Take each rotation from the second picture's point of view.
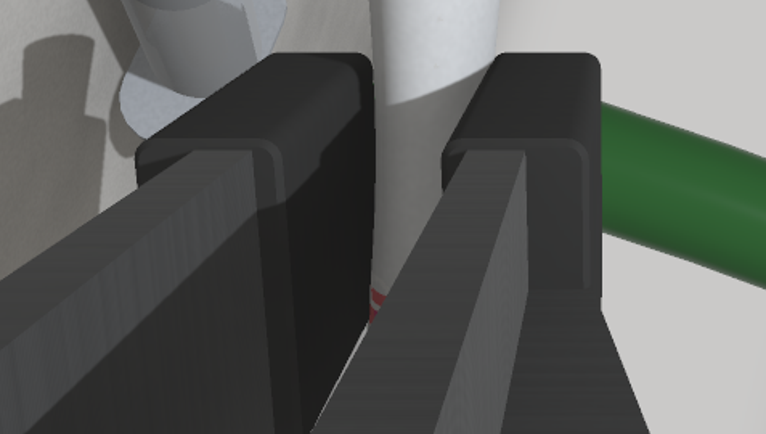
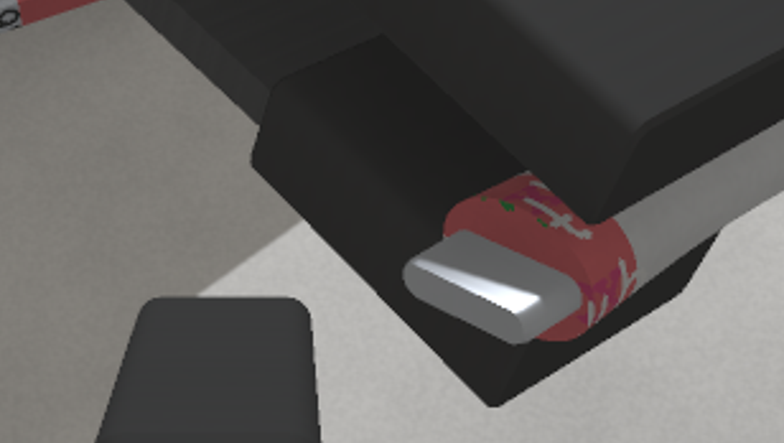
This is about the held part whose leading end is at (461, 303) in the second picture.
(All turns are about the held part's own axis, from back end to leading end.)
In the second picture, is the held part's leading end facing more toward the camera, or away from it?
Toward

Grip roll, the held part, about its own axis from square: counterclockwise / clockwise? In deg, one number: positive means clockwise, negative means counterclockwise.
-25
